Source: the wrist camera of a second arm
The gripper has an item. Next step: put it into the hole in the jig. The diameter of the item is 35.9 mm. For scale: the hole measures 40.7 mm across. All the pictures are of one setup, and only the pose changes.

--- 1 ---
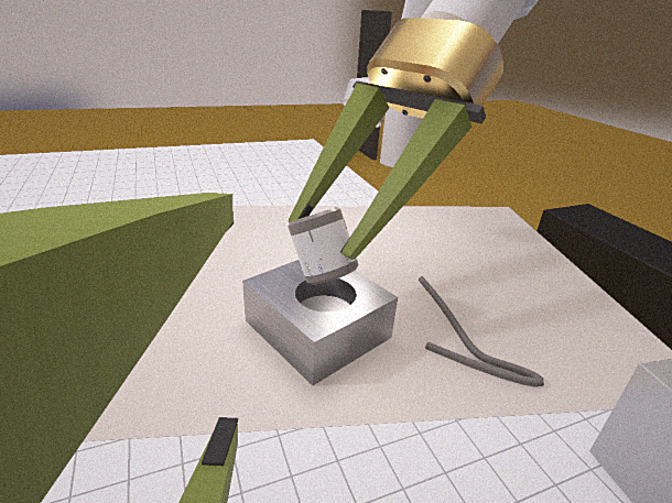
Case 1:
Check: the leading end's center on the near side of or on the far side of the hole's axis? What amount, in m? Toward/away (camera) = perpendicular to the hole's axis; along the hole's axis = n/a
far side, 0.0041 m
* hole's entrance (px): [326, 293]

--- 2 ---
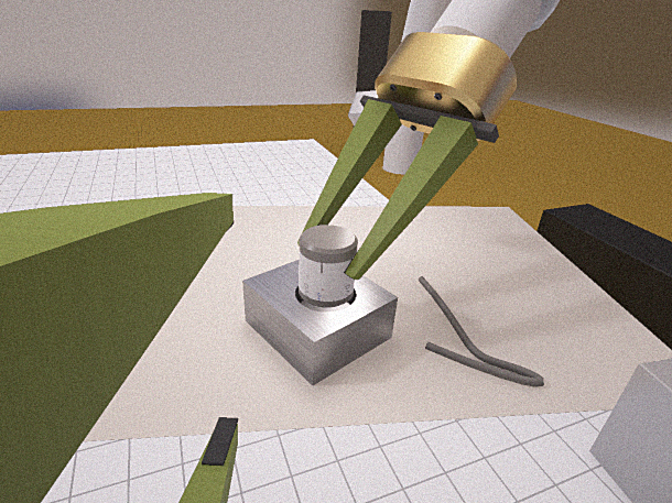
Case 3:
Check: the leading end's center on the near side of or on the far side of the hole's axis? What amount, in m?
0.0000 m
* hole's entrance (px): [326, 293]

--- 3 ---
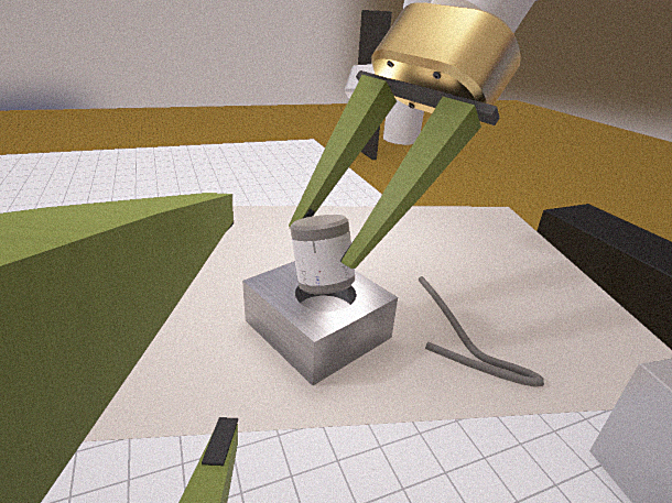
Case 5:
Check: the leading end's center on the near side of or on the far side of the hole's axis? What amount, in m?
near side, 0.0061 m
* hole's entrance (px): [326, 293]

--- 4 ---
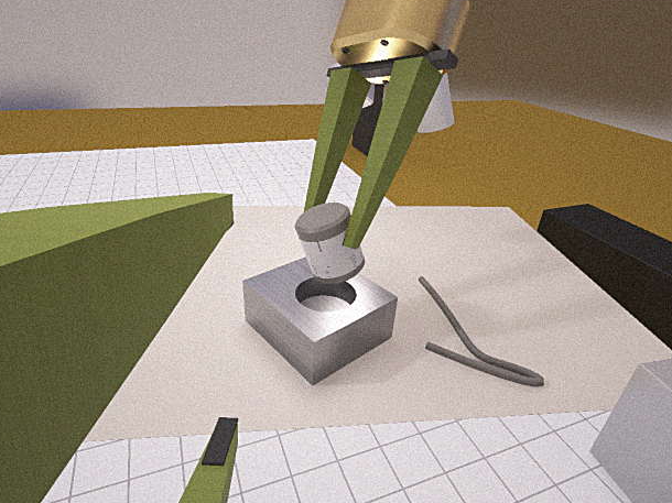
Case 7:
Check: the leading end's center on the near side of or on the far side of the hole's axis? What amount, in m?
far side, 0.0116 m
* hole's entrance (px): [326, 293]

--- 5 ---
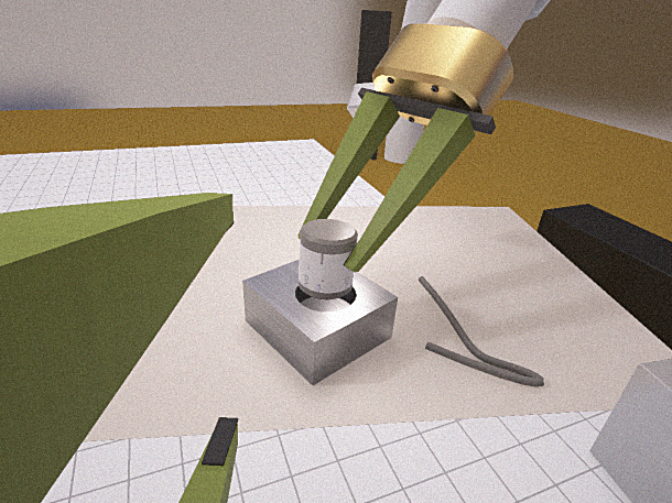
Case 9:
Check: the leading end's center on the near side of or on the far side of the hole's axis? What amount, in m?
far side, 0.0054 m
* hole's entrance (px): [326, 293]

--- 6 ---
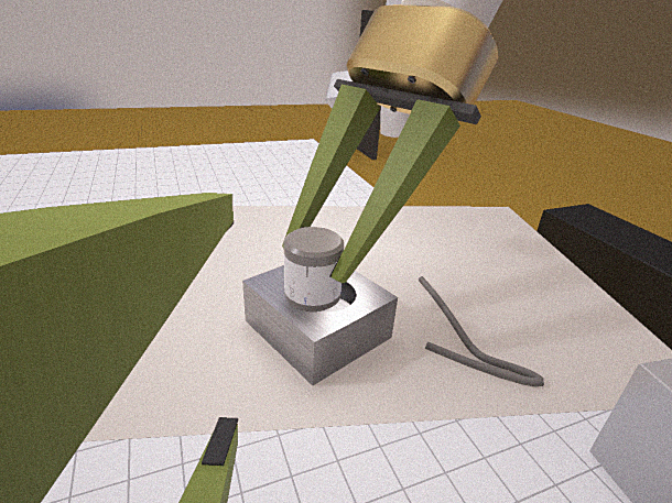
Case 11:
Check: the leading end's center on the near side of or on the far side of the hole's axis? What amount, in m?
near side, 0.0065 m
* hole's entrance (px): [326, 293]
